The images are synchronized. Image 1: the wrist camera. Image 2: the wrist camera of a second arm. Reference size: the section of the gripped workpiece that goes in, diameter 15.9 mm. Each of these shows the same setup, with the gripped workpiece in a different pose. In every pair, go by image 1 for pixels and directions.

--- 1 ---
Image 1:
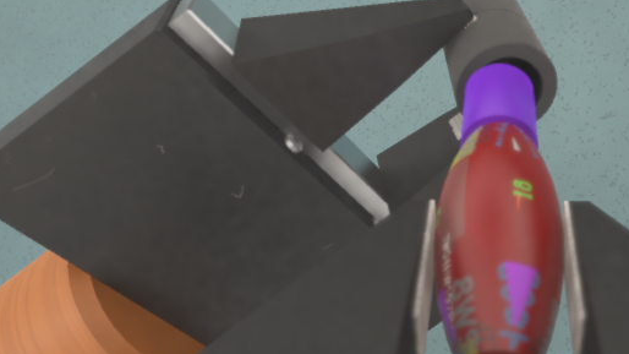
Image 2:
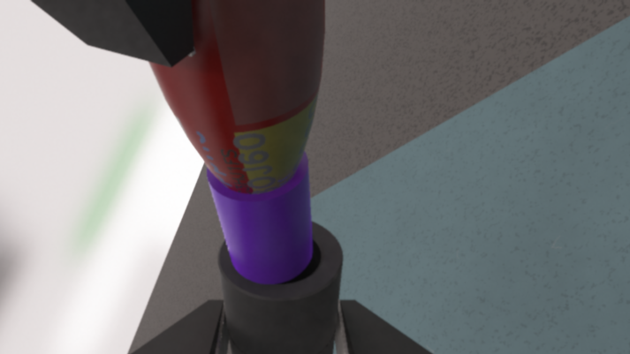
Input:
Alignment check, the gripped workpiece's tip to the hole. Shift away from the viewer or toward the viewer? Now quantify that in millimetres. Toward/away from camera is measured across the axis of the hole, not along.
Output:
1 mm away
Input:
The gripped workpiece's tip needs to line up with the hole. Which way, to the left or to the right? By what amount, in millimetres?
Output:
2 mm right
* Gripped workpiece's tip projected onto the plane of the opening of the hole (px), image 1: (498, 89)

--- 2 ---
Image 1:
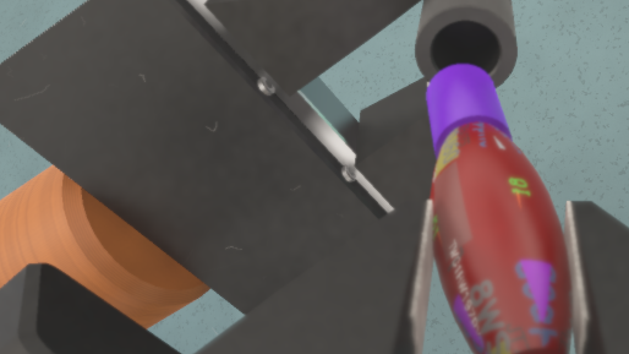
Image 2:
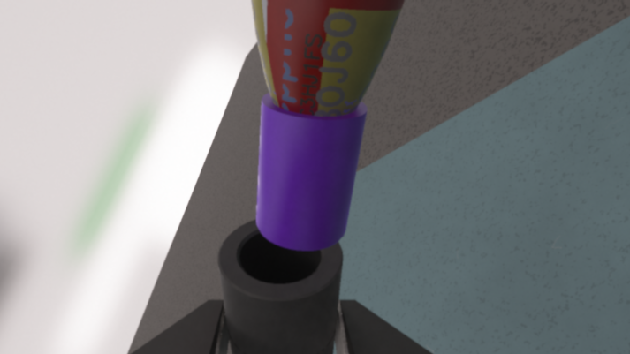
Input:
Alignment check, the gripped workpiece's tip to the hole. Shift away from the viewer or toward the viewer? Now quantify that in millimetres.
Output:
5 mm toward
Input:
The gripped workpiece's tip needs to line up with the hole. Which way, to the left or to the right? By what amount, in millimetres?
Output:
1 mm right
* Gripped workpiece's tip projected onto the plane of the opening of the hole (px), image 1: (461, 72)

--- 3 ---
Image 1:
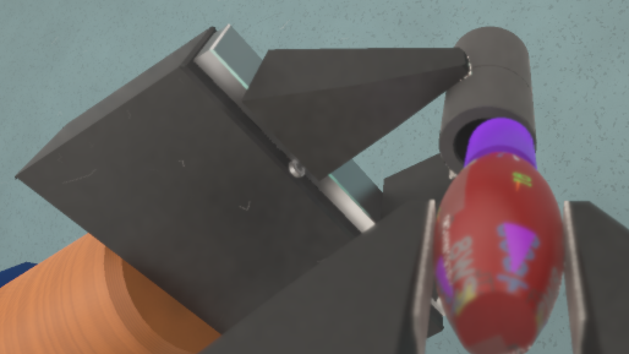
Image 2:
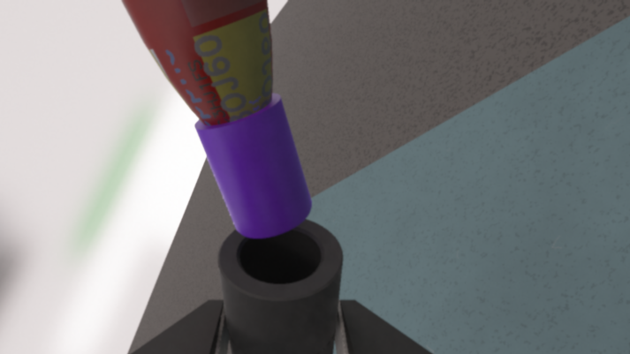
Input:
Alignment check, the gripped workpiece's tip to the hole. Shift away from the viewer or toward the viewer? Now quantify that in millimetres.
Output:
3 mm away
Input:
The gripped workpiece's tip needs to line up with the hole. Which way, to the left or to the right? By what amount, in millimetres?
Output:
3 mm left
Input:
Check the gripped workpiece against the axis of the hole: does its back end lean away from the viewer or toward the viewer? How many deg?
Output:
18 degrees toward
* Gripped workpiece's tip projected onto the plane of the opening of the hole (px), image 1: (501, 136)
